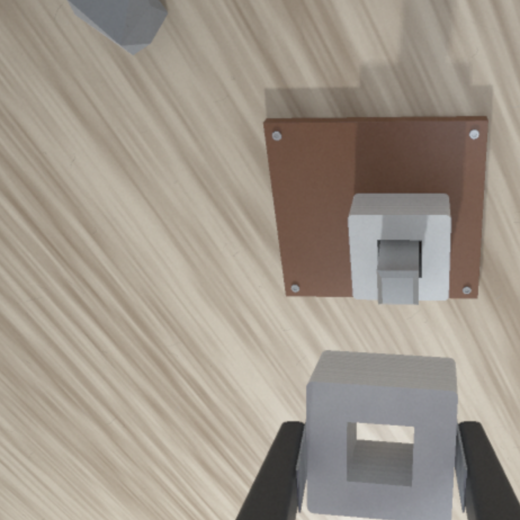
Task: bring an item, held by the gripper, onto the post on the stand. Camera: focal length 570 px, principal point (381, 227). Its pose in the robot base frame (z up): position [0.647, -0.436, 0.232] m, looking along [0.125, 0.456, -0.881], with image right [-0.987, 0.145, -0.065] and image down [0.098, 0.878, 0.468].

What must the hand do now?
Tilt the item's back end 3° to the right and 16° further from the camera, pivoting on its leading end. Shift the item 12 mm nearer to the camera. Then guide it straight on.
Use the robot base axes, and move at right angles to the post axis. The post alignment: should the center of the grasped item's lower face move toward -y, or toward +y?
-y
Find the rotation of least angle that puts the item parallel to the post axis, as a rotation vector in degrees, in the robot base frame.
[-16, 0, 0]
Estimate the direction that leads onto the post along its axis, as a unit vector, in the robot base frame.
[0.00, 0.00, -1.00]
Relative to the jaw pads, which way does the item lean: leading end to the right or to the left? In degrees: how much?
Right, 6°
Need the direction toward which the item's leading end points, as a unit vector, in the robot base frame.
[0.00, 0.27, -0.96]
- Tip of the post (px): (397, 290)
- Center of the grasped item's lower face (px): (386, 414)
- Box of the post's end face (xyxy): [381, 277, 413, 303]
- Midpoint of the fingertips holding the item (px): (381, 438)
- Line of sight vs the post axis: 34°
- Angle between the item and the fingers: 8°
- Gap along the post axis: 51 mm
